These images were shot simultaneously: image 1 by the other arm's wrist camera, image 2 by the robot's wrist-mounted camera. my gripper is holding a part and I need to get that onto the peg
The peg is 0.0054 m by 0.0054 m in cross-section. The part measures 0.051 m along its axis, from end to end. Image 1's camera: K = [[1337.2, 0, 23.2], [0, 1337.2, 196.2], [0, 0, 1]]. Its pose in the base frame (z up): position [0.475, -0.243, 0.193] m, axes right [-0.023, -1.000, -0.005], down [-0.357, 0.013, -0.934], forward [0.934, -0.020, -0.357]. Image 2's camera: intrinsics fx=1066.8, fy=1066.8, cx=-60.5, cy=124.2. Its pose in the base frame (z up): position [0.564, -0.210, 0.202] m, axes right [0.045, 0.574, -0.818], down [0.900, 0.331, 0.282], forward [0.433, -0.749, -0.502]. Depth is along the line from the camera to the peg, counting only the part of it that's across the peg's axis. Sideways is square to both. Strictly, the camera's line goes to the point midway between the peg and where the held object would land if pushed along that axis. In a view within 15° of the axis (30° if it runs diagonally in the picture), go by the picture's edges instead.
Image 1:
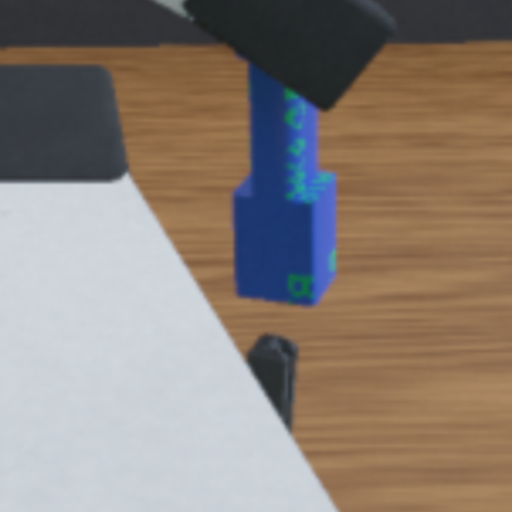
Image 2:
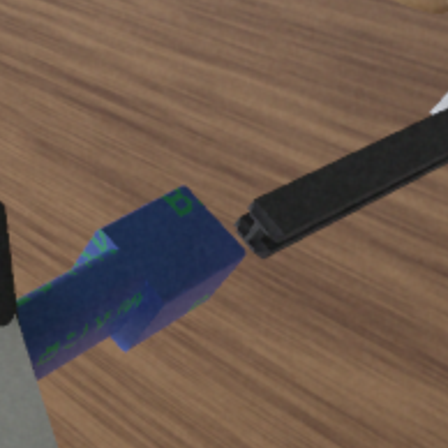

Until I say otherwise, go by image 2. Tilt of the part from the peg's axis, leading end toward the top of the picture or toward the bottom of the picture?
up
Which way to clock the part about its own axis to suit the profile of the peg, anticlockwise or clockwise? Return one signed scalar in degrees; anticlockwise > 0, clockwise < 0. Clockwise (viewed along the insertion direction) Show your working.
Across its leading end, its midline runs from [165, 208] to [227, 277]
Matched to the peg, that would run from [165, 208] to [227, 278]
So it's rolled about 1° anticlockwise
Final answer: -1
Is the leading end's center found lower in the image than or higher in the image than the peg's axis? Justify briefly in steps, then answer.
Leading end at [196, 242], peg at [252, 232]
Gap along the axis ≈ 8.8 mm
Pushed straight on, it lands at [247, 217]
Its miss has a component of 15.6 px toward the top of the picture
Scale that way ≈ 8.67 px/mm
Offset = 15.6 / 8.67 = 1.8 mm
Final answer: higher
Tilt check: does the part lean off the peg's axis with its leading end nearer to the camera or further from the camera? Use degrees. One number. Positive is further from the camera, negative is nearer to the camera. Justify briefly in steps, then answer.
If it were straight, the part would be seen about 50° from end-on
It's seen about 46° from end-on
Its tail end leans 50 - 46 = 4° nearer to the camera, so its leading end points further from the camera
Final answer: +4
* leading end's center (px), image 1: [286, 286]
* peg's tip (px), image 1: [272, 341]
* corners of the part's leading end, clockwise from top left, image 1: [259, 264], [337, 274], [314, 308], [233, 297]
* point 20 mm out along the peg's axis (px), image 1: [282, 199]
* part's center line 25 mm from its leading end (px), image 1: [283, 99]
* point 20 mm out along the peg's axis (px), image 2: [128, 294]
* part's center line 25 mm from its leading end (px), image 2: [38, 334]
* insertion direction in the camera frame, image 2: [0.82, -0.28, 0.50]
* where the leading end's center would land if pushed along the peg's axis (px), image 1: [281, 347]
